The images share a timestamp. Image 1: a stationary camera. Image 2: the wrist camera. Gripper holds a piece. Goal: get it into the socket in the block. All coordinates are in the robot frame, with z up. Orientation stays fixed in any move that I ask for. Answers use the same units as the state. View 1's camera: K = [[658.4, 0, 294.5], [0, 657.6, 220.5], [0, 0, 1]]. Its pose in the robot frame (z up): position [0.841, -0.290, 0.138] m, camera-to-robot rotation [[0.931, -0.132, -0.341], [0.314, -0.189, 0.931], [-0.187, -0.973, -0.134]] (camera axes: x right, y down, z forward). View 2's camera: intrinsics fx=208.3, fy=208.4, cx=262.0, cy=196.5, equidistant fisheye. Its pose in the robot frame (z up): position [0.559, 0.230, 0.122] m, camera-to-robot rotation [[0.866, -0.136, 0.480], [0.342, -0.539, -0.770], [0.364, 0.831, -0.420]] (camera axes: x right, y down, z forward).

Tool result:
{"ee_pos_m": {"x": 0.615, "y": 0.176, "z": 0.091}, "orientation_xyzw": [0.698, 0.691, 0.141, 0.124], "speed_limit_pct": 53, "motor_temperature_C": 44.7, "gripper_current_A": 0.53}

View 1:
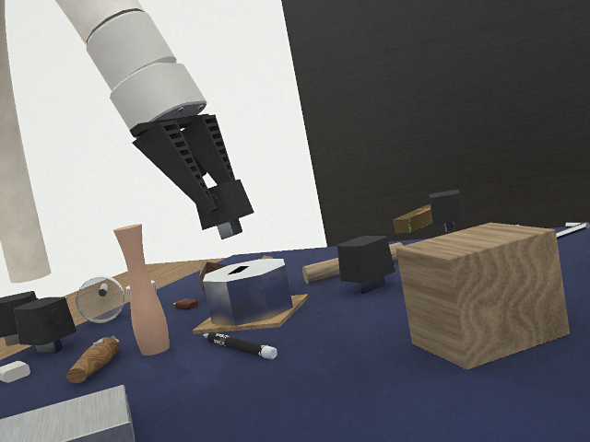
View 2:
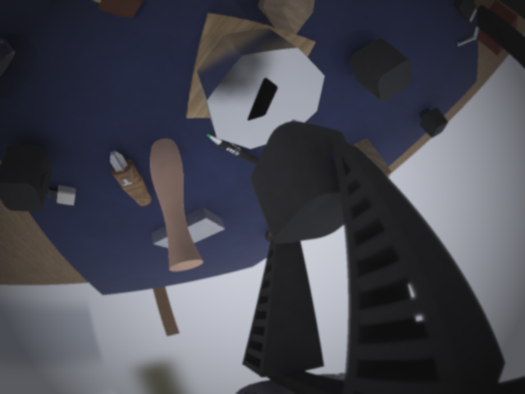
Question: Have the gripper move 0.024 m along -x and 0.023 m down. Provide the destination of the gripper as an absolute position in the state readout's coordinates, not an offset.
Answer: {"x": 0.591, "y": 0.176, "z": 0.068}
